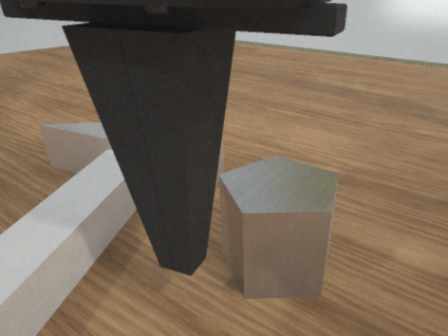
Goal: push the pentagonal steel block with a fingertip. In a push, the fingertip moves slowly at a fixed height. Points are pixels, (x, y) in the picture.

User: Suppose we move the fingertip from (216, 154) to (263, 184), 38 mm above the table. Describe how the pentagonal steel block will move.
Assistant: It slides along with almost no turn.
